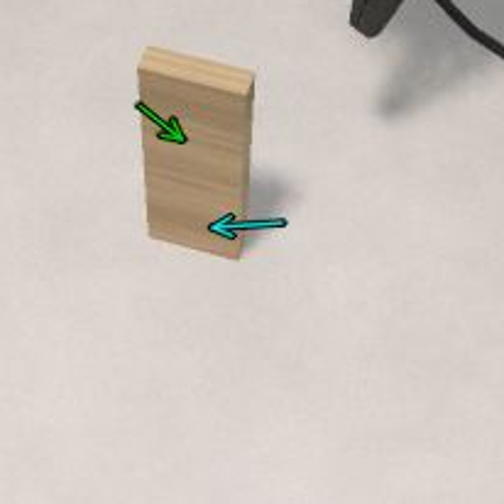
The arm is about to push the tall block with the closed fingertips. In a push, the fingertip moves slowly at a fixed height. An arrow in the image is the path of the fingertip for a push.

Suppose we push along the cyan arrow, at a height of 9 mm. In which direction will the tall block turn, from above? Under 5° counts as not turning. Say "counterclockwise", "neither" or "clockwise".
clockwise
